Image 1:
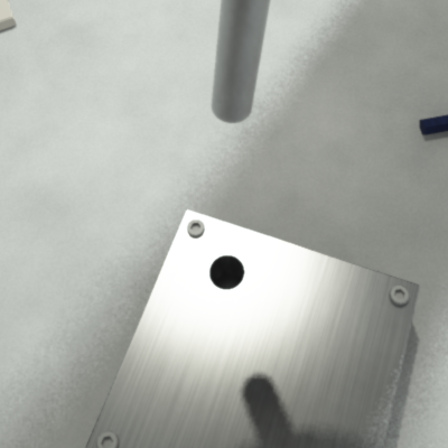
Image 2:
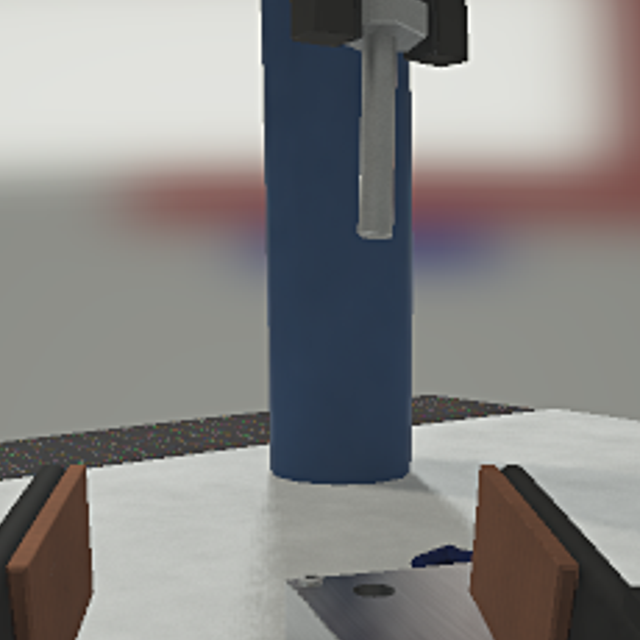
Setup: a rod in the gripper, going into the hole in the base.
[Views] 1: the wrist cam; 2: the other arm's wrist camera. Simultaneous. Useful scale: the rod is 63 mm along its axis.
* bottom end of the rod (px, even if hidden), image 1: [231, 107]
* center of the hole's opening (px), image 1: [226, 272]
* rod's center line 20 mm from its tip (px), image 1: [239, 48]
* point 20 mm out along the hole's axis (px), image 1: [224, 248]
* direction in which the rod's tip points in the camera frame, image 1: [-0.10, 0.62, 0.78]
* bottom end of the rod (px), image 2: [375, 236]
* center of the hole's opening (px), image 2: [374, 590]
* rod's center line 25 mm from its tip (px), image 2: [377, 140]
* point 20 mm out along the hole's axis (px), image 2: [375, 514]
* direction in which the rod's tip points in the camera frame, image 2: [-0.04, 0.99, 0.12]
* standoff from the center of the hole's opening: 89.0 mm
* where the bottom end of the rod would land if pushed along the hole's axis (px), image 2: [374, 582]
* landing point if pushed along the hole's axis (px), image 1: [240, 256]

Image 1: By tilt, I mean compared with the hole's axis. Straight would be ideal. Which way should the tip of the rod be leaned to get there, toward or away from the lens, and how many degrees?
Away from the lens, 3.0°

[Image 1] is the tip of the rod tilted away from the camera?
no

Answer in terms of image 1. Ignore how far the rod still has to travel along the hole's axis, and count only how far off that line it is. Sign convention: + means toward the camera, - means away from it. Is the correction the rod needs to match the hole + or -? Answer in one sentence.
The correction is +.

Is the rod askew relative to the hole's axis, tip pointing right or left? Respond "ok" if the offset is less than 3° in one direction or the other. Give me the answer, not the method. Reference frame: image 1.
left

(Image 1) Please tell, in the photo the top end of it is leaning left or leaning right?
right
